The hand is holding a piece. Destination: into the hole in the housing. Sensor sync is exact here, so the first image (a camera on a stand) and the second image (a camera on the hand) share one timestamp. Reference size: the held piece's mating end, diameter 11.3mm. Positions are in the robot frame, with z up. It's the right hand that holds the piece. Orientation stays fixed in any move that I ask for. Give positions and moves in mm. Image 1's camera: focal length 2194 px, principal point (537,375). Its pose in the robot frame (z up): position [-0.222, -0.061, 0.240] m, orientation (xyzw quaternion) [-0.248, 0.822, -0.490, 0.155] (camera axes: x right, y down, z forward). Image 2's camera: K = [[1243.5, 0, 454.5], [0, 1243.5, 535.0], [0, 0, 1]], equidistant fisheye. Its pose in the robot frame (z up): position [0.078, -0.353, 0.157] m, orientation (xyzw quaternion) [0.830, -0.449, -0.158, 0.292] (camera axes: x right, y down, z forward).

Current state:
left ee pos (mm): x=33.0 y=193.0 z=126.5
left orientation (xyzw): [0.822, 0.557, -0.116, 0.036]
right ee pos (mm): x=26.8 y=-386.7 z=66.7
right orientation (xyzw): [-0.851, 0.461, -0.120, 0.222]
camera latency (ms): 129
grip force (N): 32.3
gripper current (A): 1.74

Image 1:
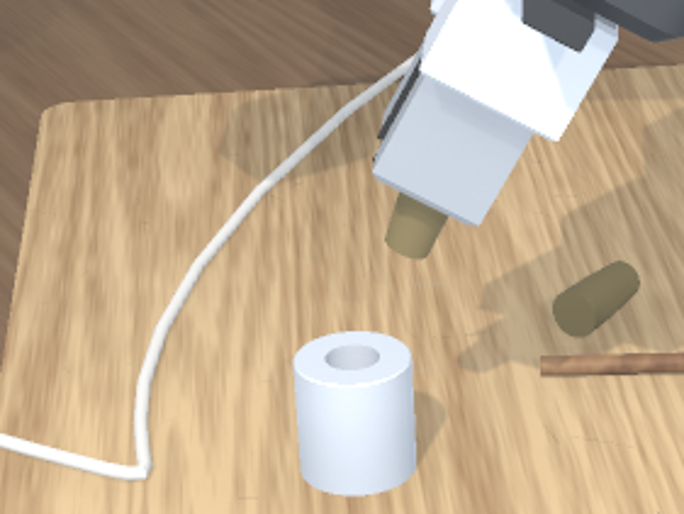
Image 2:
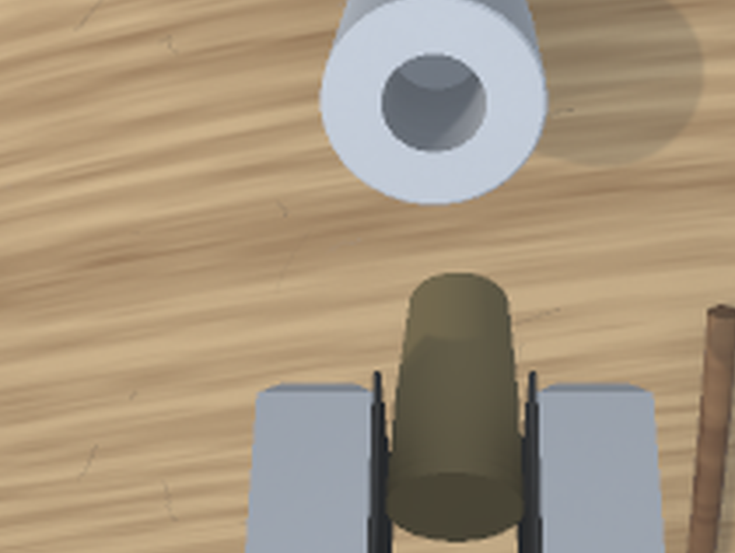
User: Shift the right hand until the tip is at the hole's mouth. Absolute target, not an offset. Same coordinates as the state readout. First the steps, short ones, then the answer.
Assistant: Now at x=26.8 y=-386.7 z=66.7
Move by x=8.7 y=8.9 z=-24.3
x: 26.8 + 8.7 = 35.5
y: -386.7 + 8.9 = -377.8
z: 66.7 - 24.3 = 42.4
So: x=35.5 y=-377.8 z=42.4
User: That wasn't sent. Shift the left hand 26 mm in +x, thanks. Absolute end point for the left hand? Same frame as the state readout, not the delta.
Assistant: x=59.0 y=193.0 z=126.5
